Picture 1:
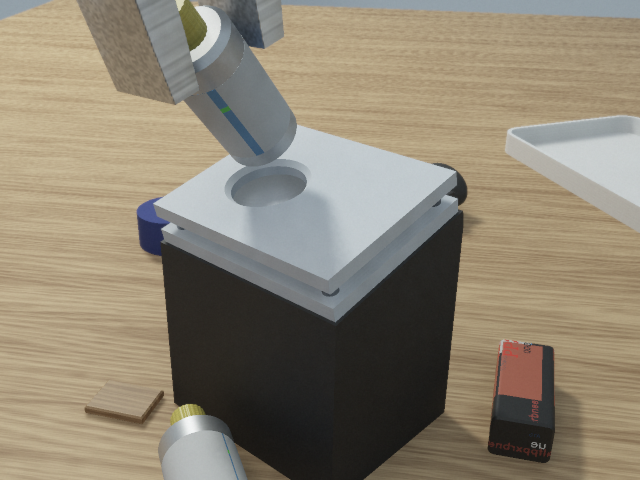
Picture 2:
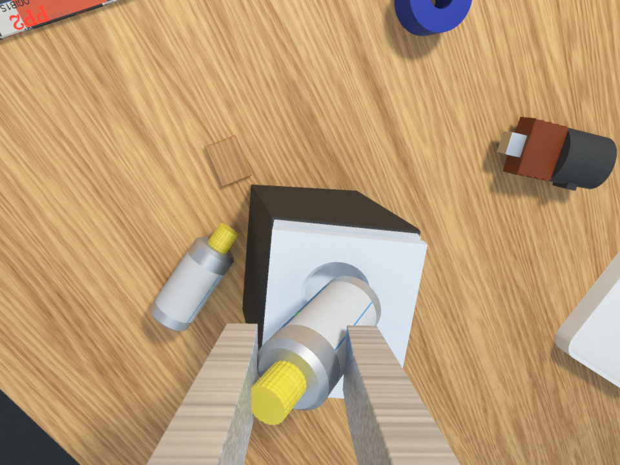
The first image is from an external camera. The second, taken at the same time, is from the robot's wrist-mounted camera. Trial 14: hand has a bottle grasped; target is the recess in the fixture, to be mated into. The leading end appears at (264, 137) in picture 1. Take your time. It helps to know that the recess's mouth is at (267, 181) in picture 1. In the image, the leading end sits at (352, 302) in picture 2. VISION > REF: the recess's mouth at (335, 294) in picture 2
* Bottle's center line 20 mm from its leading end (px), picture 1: (236, 100)
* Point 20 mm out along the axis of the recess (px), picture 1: (256, 126)
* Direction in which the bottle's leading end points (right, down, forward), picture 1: [0.36, 0.43, 0.83]
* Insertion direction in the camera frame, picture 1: [0.14, 0.80, 0.59]
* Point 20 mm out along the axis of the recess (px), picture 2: (340, 317)
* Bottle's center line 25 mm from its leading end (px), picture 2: (324, 335)
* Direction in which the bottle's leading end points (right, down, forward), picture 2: [0.44, -0.31, 0.84]
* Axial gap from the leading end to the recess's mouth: 13.0 mm
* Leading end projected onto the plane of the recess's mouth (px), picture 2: (348, 288)
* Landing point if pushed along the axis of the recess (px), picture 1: (271, 172)
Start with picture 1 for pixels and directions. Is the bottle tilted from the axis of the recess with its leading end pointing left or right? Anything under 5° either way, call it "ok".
Right
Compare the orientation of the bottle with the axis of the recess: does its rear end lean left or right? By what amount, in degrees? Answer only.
17° left
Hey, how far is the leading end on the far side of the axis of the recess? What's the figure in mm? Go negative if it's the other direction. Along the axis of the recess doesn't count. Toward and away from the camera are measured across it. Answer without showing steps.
+5.5
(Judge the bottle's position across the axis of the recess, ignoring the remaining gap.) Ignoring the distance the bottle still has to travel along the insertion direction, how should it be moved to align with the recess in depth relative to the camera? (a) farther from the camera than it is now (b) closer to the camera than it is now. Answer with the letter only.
b
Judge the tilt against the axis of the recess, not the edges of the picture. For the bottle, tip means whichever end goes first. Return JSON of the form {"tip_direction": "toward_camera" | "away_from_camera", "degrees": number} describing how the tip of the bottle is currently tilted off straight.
{"tip_direction": "away_from_camera", "degrees": 23}
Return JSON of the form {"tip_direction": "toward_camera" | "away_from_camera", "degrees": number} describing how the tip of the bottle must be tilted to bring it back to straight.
{"tip_direction": "toward_camera", "degrees": 23}
